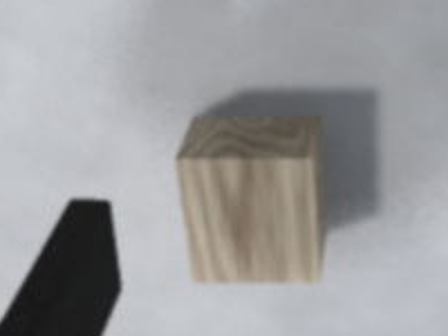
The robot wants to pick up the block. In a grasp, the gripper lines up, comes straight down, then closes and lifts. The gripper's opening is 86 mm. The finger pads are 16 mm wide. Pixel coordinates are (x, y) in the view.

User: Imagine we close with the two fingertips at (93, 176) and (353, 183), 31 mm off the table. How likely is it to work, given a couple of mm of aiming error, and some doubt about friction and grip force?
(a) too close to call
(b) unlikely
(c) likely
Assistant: b
